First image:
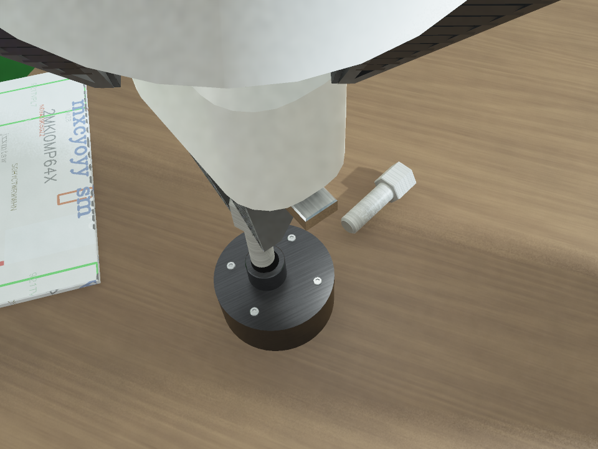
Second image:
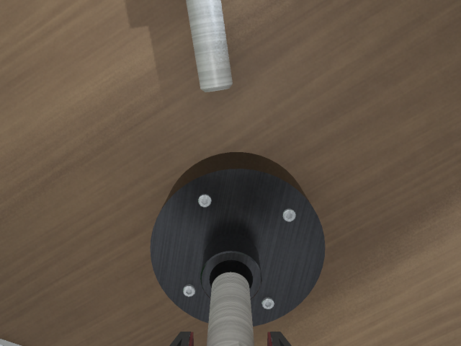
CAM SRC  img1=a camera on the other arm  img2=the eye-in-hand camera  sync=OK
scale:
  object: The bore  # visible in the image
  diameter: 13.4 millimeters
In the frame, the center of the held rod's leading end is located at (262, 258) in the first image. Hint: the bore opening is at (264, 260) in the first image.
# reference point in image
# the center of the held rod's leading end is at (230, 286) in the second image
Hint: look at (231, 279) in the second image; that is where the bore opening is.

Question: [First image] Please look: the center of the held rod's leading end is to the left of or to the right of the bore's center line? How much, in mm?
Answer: Left, 1 mm
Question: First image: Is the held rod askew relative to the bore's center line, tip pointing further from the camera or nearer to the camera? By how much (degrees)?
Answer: 0.0 degrees
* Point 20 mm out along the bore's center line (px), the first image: (260, 237)
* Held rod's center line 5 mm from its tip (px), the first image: (261, 252)
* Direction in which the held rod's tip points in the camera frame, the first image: [0.05, 0.55, 0.83]
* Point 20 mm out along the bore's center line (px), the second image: (231, 322)
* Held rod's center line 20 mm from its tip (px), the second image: (230, 332)
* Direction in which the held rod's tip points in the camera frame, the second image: [0.00, -0.26, 0.96]
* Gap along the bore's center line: 3 mm
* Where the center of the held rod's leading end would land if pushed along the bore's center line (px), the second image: (230, 281)
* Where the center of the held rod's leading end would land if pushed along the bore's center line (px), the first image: (263, 261)
